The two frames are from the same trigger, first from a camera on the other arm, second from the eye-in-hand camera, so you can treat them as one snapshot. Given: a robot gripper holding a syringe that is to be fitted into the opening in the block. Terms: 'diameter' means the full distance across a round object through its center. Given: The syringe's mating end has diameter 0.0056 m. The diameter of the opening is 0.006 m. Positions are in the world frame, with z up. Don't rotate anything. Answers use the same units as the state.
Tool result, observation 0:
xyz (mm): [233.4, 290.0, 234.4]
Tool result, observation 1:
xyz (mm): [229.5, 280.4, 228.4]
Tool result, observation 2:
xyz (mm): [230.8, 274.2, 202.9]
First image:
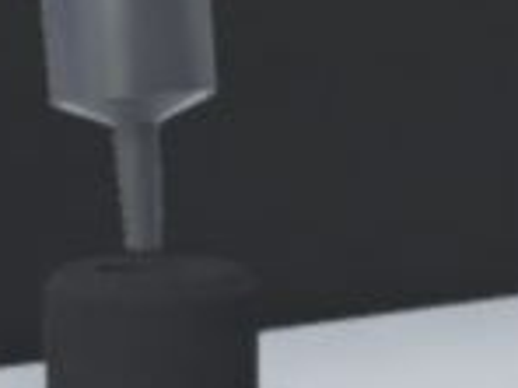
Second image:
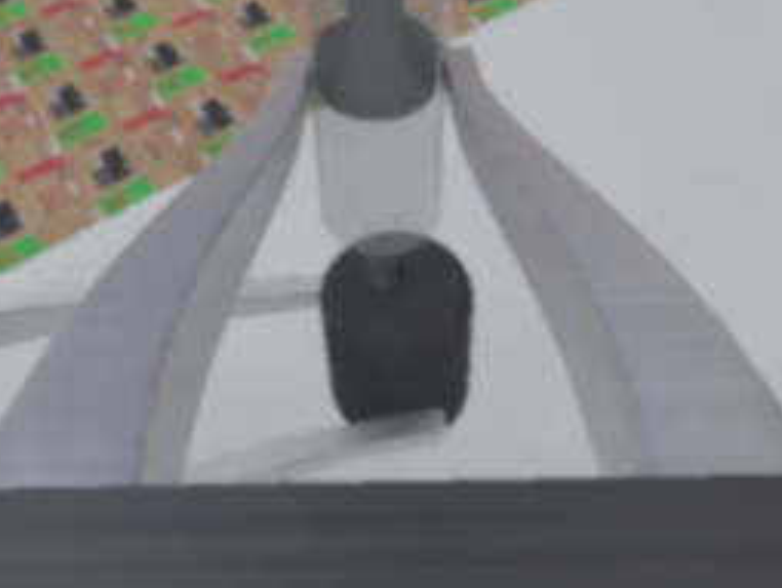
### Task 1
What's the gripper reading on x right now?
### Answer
230.8
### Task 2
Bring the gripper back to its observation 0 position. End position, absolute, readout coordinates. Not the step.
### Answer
[233.4, 290.0, 234.4]
